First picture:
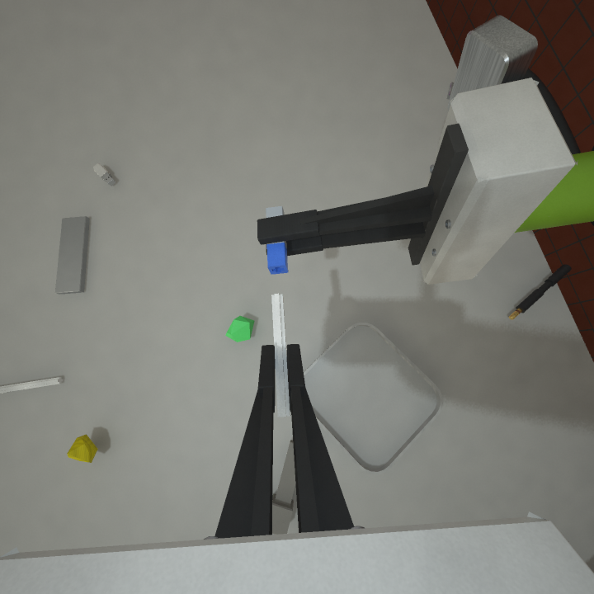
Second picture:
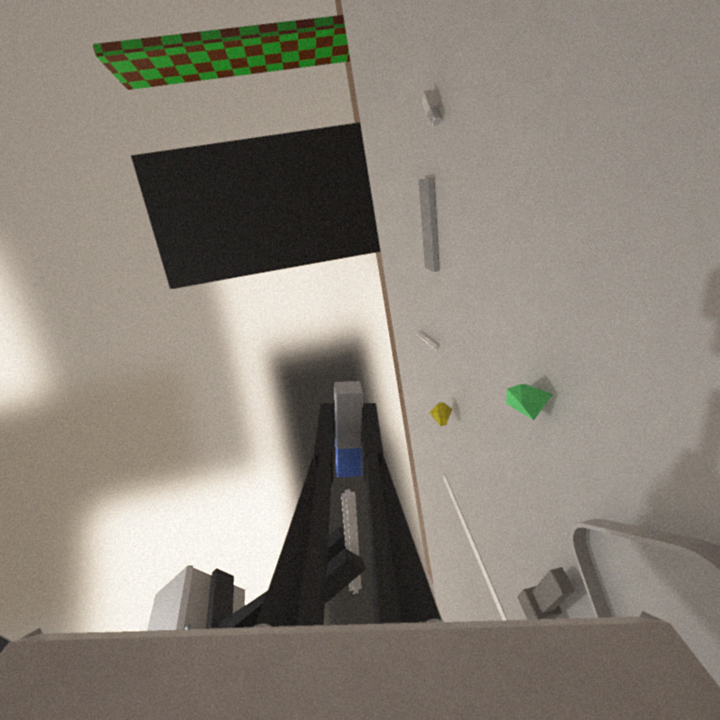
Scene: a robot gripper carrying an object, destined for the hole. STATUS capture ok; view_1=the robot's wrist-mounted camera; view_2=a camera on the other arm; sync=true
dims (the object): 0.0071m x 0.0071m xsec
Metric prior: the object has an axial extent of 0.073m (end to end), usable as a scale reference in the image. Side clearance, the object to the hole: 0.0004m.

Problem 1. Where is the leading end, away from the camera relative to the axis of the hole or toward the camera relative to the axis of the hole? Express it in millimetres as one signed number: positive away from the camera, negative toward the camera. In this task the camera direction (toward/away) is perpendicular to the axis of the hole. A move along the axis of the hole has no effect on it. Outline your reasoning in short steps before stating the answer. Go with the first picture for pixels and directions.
The first picture: leading end at (277, 295), hole at (278, 269)
The second picture: leading end at (348, 494), hole at (348, 468)
Let g be the gap along the axis, d the offset away from the first picture's camera, and s the offset to the right in the first picture
s ≈ -1.3 mm
In the first picture it looks 16.2 mm out along the axis: 0.9 g + 0.44 d = 16.2
In the second picture it looks -0.2 mm across the axis (right is positive): 0.97 d + 0.22 s = -0.2
Solving: g = 18.0 mm, d = 0.1 mm
So: +0.1
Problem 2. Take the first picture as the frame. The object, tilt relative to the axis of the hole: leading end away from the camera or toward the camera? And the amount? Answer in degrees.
3° toward
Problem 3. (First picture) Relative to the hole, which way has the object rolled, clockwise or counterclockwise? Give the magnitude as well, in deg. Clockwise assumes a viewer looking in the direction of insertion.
3° clockwise
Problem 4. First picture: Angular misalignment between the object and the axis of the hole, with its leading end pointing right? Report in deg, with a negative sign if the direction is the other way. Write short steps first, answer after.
Leading end at (277, 295)
50 mm back along its center line: (281, 375)
If it were straight, that would be at (280, 374)
The difference has a component of 0.9 px right
At about 1.7 px/mm, that's 0.9 / 1.7 = 0.5 mm
Its tail end leans asin(0.5 / 50) = 1° that way, so its leading end points left
So: -1
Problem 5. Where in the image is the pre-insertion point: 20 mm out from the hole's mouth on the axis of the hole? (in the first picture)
(279, 298)
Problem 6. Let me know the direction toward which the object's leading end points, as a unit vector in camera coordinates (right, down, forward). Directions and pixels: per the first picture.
[-0.07, -0.95, 0.30]
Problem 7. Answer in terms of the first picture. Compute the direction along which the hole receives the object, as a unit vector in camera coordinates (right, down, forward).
[-0.07, -0.93, 0.35]
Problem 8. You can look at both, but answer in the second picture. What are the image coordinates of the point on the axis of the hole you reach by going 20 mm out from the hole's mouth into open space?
(348, 499)
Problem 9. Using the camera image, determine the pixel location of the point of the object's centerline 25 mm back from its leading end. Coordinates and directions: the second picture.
(350, 529)
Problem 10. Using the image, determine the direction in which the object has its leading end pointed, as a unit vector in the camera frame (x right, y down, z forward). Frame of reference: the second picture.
[-0.05, -0.92, -0.39]
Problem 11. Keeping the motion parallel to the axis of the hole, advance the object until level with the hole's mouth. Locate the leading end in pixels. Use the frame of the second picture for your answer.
(348, 466)
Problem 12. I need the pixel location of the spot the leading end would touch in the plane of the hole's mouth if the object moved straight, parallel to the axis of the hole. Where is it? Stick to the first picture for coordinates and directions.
(276, 270)
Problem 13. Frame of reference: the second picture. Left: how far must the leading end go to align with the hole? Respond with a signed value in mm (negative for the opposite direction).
-0.2
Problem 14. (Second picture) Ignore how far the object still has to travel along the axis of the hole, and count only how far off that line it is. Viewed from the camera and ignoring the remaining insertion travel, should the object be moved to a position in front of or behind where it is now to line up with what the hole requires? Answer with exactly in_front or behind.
in_front
